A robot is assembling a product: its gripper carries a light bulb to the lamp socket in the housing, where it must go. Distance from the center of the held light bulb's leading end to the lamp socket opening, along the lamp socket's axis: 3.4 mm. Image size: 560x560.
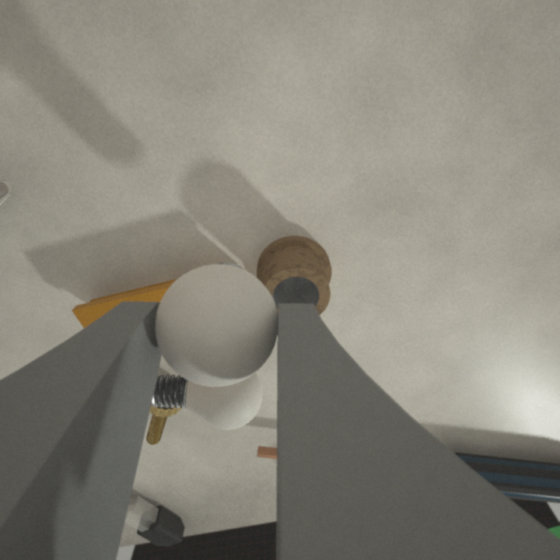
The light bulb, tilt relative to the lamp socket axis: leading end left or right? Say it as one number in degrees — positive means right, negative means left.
-2.8

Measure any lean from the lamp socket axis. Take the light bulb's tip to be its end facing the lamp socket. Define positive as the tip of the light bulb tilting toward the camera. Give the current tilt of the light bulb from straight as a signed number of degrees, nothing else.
-12.9

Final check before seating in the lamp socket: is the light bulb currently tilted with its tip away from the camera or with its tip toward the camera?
It is tilted with its tip 12.9° away from the camera.

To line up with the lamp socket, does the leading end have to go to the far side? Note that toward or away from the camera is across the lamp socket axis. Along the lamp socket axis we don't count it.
yes

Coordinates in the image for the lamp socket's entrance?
x=296, y=296

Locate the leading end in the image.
x=227, y=282

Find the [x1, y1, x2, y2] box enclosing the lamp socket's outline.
[272, 276, 319, 315]

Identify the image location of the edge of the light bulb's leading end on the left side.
x=205, y=281

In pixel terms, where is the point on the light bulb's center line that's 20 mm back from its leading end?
x=221, y=311

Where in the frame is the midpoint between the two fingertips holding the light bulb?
x=220, y=315

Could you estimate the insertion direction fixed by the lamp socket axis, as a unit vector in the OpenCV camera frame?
[-0.01, -0.51, 0.86]

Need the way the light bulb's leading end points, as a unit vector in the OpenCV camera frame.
[-0.07, -0.31, 0.95]

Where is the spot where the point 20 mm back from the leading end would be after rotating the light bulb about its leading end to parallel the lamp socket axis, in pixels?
x=216, y=329

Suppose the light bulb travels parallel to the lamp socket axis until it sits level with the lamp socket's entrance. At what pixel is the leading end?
x=229, y=276

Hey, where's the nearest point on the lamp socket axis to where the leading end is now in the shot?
x=296, y=303

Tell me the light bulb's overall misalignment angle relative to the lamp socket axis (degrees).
13.2 degrees
